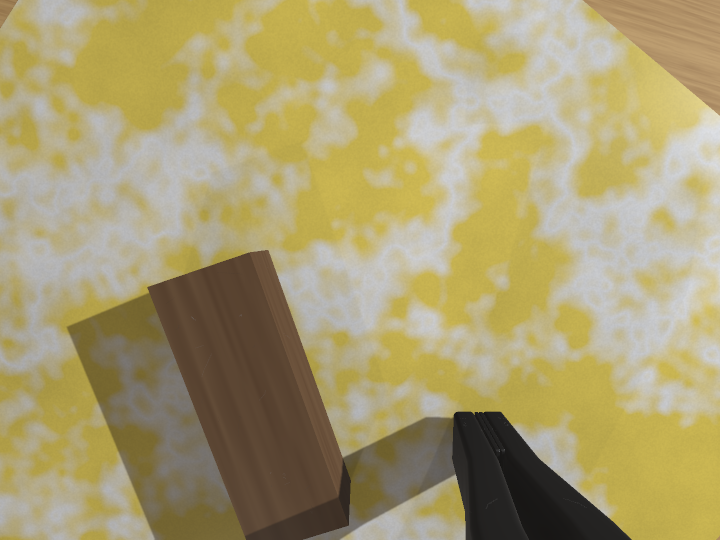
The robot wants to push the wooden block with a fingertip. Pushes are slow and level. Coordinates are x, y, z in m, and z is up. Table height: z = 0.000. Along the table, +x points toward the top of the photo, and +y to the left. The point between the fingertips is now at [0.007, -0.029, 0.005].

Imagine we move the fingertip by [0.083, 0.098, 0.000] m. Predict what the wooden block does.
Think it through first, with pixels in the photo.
The push goes from [477, 437] to [203, 211].
In the photo, it goes mostly left.
The center of mass is at [260, 394]. Projected to the push's height, it's at [265, 387].
The push's line passes above the center of mass.
Pushing left, above the center of mass, turns it counterclockwise.
Answer: It slides, and turns counterclockwise by about 20° (seen from above).
